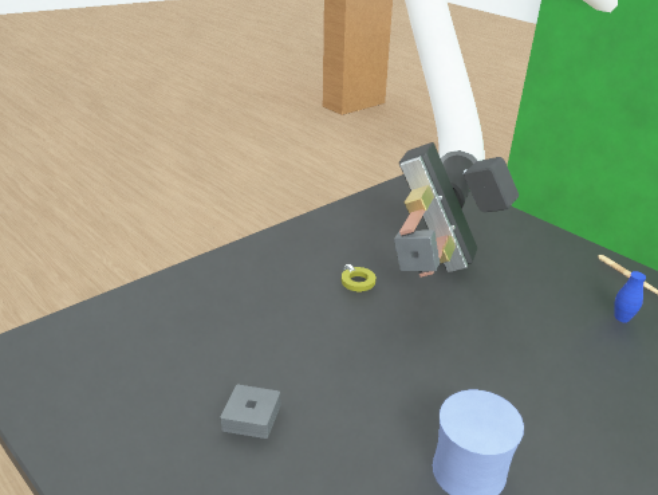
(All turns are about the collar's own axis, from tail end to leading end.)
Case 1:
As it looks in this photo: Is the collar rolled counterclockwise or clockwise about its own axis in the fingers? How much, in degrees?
clockwise, 14°
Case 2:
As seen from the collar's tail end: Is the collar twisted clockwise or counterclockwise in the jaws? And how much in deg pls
counterclockwise, 14°
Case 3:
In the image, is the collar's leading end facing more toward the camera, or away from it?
toward
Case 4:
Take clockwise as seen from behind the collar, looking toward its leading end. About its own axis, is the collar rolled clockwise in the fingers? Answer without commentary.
no
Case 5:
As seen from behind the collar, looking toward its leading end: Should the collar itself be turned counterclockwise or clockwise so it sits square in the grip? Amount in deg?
clockwise, 14°
